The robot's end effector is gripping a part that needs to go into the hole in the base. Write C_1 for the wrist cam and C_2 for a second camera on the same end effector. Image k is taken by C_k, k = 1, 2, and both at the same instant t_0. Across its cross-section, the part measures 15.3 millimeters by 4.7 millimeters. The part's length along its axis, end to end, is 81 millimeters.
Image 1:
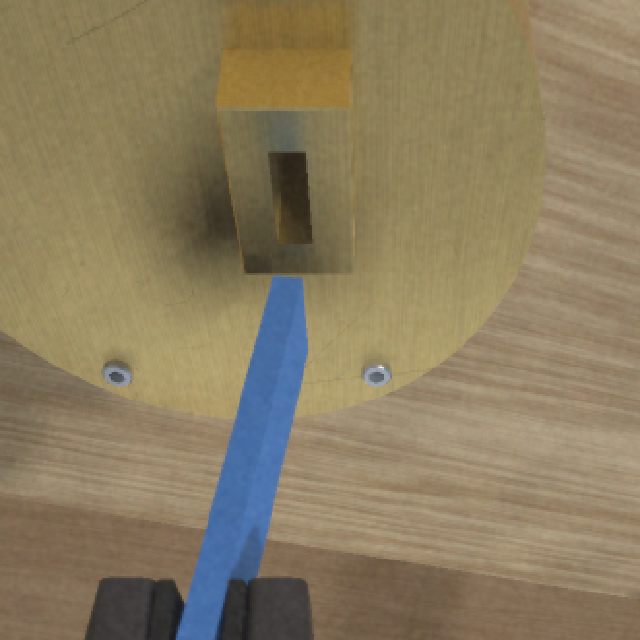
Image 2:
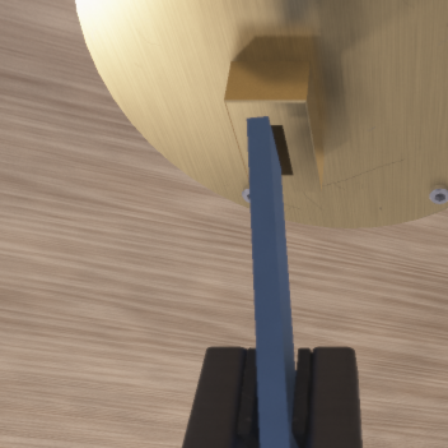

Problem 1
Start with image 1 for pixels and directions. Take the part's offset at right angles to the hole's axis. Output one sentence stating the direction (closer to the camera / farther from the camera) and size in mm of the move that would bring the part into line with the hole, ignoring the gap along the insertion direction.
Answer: Move it 12.5 mm closer to the camera.

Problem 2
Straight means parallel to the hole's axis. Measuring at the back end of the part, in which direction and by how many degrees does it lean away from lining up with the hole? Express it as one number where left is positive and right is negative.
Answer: +8°

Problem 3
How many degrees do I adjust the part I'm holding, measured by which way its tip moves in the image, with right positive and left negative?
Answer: -8°

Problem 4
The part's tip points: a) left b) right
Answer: b

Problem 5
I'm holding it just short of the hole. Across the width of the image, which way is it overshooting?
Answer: To the right.

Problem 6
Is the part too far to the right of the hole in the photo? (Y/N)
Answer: Y

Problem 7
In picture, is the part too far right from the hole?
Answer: Yes
